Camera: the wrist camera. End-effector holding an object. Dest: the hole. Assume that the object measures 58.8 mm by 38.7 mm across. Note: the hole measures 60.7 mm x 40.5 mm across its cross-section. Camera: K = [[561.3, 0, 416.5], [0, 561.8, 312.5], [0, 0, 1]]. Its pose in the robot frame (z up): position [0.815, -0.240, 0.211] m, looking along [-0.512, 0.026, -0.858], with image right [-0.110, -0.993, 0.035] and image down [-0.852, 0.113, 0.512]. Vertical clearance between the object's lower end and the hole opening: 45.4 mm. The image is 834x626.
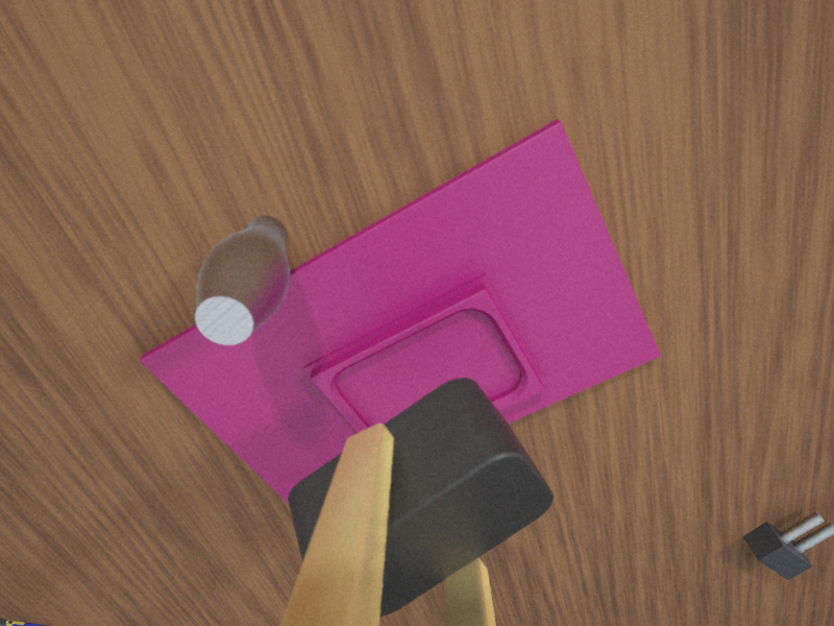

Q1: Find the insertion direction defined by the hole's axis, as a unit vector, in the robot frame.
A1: [0.00, 0.00, -1.00]
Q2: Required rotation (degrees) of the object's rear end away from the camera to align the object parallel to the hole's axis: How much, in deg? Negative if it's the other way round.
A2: -10
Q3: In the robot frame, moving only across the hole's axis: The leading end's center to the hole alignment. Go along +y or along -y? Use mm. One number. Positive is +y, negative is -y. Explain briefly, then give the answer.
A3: Move right ≈ 9.2 mm, along [-0.07, -1.00, 0.00]
Move farther from the camera ≈ 9.8 mm, along [-1.00, 0.07, 0.00]
y: 9.2 × -1.0 + 9.8 × 0.07 = -8.5 mm
Answer: -8.5
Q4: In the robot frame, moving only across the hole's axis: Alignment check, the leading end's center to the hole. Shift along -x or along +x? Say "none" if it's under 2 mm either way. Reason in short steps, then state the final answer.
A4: Move right ≈ 9.2 mm, along [-0.07, -1.00, 0.00]
Move farther from the camera ≈ 9.8 mm, along [-1.00, 0.07, 0.00]
x: 9.2 × -0.07 + 9.8 × -1.0 = -10.4 mm
Answer: -x
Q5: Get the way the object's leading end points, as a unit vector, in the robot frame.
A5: [0.18, 0.31, -0.93]
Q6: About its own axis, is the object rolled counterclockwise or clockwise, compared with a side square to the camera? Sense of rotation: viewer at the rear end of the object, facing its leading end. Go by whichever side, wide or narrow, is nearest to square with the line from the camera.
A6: counterclockwise
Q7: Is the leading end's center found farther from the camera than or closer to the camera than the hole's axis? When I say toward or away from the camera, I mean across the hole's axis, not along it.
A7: closer
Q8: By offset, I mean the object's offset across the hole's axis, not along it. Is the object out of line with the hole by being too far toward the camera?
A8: Yes
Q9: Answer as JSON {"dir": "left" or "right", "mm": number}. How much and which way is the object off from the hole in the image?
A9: {"dir": "left", "mm": 9.2}
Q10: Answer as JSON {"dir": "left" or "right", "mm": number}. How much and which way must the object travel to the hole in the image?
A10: {"dir": "right", "mm": 9.2}
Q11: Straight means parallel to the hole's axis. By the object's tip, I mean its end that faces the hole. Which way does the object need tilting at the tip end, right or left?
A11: Right
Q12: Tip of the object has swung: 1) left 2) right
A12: 1
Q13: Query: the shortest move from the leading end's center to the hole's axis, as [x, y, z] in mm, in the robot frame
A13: [-10.4, -8.5, 0.0]
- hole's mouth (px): (429, 385)
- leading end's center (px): (404, 461)
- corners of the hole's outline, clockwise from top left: (325, 382), (479, 304), (530, 388), (386, 453)
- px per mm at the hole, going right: 2.8
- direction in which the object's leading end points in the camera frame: [-0.36, -0.60, 0.72]
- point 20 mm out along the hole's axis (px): (432, 423)
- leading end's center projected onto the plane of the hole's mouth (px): (402, 364)
